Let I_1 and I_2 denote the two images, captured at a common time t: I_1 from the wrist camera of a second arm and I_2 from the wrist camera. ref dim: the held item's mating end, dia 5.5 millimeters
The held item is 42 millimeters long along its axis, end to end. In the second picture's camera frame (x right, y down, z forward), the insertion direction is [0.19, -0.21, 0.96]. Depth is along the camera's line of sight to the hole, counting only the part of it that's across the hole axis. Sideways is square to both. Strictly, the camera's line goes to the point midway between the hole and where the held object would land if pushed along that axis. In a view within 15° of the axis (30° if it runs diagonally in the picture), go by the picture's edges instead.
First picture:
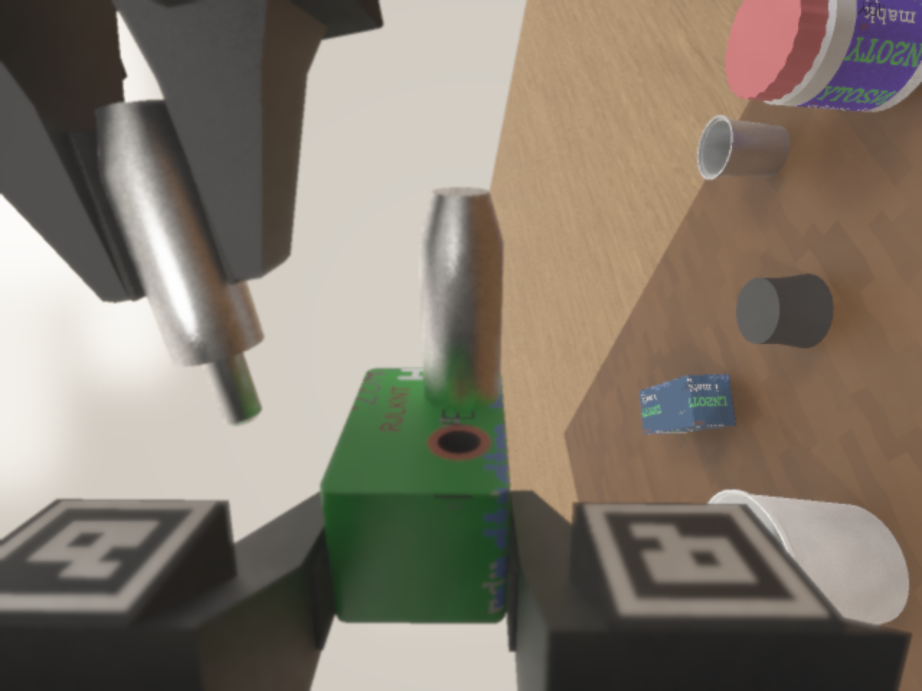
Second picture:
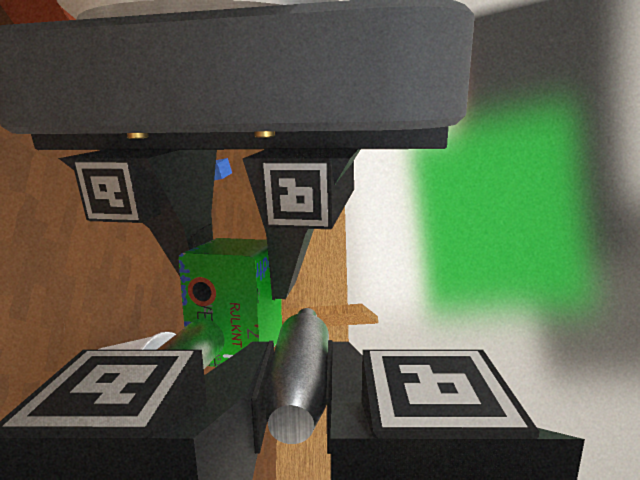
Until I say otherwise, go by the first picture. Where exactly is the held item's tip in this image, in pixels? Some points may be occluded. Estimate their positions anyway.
(244, 419)
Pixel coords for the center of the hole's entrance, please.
(459, 441)
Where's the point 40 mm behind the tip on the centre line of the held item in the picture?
(140, 124)
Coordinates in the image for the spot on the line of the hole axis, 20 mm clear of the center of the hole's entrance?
(458, 302)
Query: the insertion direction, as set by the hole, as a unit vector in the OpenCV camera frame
[0.00, 0.92, 0.40]
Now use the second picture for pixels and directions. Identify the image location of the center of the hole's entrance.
(201, 291)
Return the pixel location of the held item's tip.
(307, 315)
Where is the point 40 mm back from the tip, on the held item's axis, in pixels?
(292, 416)
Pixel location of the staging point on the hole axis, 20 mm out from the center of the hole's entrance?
(160, 319)
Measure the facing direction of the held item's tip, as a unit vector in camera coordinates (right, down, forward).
[0.01, -0.26, 0.97]
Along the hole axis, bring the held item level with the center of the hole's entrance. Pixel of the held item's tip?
(307, 315)
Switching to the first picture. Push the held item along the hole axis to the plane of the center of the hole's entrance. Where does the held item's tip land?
(245, 422)
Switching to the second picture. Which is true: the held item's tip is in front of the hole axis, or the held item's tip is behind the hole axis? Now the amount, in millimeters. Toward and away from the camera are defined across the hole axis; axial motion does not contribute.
In front, 18.5 mm
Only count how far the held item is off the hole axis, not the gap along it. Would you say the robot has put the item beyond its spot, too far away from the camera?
No
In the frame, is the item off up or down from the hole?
down
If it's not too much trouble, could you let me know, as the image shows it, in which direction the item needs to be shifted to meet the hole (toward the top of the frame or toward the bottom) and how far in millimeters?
Toward the top of the frame, 25.2 mm
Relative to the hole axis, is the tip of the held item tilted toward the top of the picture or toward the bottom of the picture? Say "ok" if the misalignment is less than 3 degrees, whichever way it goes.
Up
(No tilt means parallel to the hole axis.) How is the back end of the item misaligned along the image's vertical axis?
Tilted down
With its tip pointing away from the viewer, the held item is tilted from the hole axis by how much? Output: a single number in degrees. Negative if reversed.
5
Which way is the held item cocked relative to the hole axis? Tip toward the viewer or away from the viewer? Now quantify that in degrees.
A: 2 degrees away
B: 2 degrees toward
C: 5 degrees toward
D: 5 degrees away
D
